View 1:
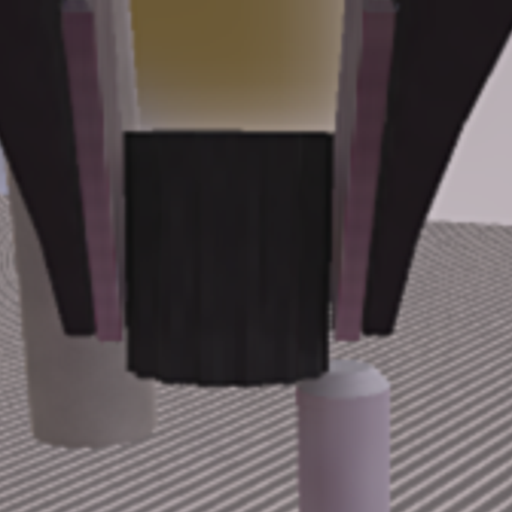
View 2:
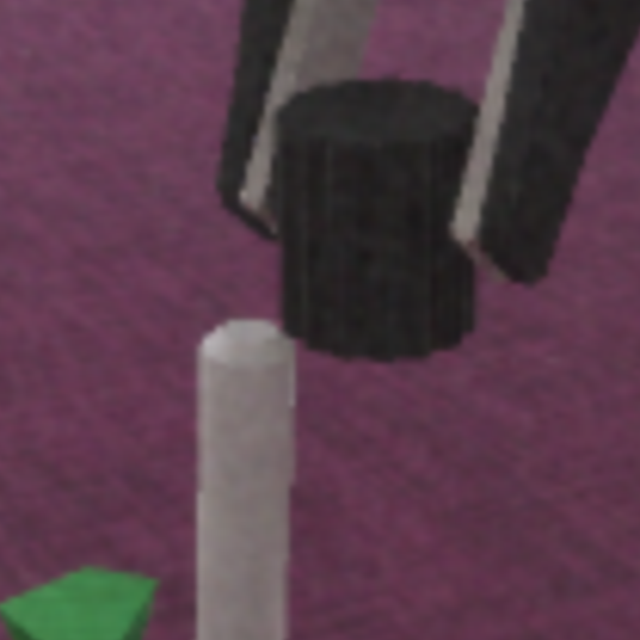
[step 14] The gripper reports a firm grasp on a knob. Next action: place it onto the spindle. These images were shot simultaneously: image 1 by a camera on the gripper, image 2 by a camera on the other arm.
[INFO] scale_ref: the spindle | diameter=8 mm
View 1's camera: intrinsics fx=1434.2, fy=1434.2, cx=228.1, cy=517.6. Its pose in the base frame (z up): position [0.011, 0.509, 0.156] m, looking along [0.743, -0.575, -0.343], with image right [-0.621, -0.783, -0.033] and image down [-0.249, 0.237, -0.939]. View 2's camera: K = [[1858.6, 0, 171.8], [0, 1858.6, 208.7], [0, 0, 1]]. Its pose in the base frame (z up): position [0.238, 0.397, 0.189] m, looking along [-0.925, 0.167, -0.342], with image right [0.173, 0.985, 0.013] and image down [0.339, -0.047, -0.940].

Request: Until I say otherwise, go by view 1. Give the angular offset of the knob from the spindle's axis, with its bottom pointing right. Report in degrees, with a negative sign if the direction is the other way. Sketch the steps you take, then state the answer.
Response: Bottom at [227, 369]
10 mm back along its center line: [228, 243]
If it were straight, that would be at [223, 244]
The difference has a component of 4.4 px right
At about 12.7 px/mm, that's 4.4 / 12.7 = 0.3 mm
Its rear end leans asin(0.3 / 10) = 2° that way, so its bottom points left
=> -2

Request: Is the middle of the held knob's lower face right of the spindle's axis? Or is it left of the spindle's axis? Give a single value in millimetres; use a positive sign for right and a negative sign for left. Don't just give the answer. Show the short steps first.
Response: Bottom at [227, 369], spindle at [343, 366]
Gap along the axis ≈ 1.3 mm
Pushed straight on, it lands at [228, 384]
Its miss has a component of 115.2 px left
Scale that way ≈ 12.11 px/mm
Offset = 115.2 / 12.11 = 9.5 mm
=> -9.5

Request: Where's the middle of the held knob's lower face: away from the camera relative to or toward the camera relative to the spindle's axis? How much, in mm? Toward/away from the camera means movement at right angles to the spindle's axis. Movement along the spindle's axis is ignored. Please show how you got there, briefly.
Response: View 1: bottom at [227, 369], spindle at [343, 366]
View 2: bottom at [378, 319], spindle at [249, 329]
Let g be the gap along the axis, d the offset away from view 1's camera, and s the offset to the right in view 1
s ≈ -9.5 mm
In view 1 it looks -0.1 mm out along the axis: 0.97 g + 0.24 d + 0.01 s = -0.1
In view 2 it looks 1.2 mm out along the axis: 0.92 g - 0.36 d + 0.18 s = 1.2
Solving: g = 1.2 mm, d = -5.0 mm
=> Toward, 5.0 mm

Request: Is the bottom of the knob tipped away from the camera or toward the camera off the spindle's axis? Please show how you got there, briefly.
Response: Bottom at [227, 369]
10 mm back along its center line: [228, 243]
If it were straight, that would be at [223, 244]
The difference has a component of 1.5 px away from the camera
At about 2.14 px/mm, that's 1.5 / 2.14 = 0.7 mm
Its rear end leans asin(0.7 / 10) = 4° that way, so its bottom points toward the camera
=> Toward
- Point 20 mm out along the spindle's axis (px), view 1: [341, 120]
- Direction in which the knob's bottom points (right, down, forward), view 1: [0.00, 0.96, 0.28]
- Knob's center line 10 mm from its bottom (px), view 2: [377, 208]
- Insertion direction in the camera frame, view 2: [-0.01, 0.94, 0.34]
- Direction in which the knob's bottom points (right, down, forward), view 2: [0.05, 0.92, 0.38]
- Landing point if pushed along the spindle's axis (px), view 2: [378, 333]
